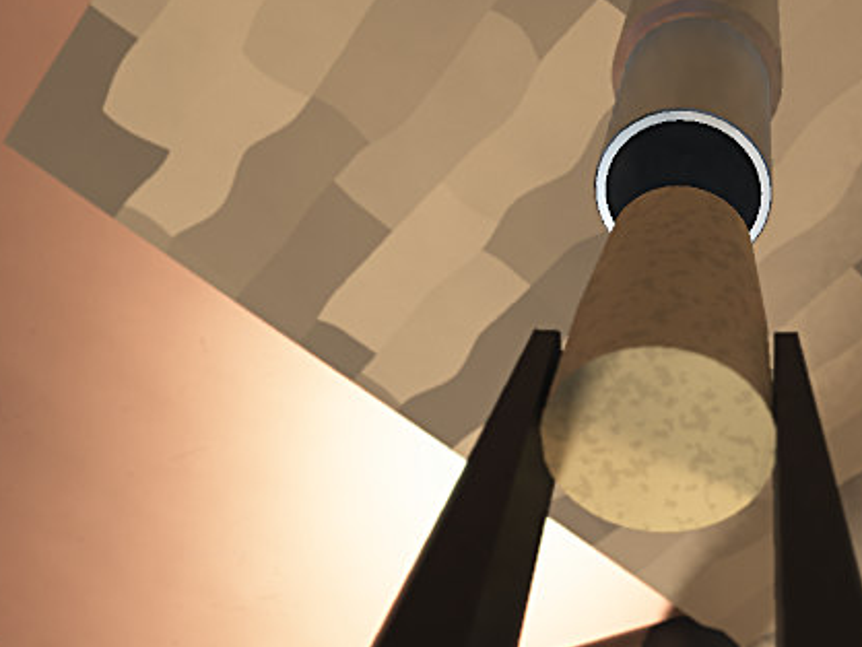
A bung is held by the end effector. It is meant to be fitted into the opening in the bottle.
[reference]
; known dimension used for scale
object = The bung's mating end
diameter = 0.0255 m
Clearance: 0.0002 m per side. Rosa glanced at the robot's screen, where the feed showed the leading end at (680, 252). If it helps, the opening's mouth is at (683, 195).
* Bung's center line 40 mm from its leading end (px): (662, 415)
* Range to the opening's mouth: 18.1 cm
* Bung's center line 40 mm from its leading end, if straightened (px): (662, 415)
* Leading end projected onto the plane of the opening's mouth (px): (688, 189)
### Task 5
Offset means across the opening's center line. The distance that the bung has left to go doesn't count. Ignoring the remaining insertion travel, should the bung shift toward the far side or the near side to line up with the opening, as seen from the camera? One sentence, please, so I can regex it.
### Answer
It should shift toward the far side.
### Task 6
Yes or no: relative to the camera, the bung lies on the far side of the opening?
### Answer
No
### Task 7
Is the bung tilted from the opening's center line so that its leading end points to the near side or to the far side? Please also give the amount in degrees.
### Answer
0 deg
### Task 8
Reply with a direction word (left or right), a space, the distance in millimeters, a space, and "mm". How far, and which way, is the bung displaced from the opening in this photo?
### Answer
right 1 mm
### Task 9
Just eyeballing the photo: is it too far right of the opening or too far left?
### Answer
It's too far right.
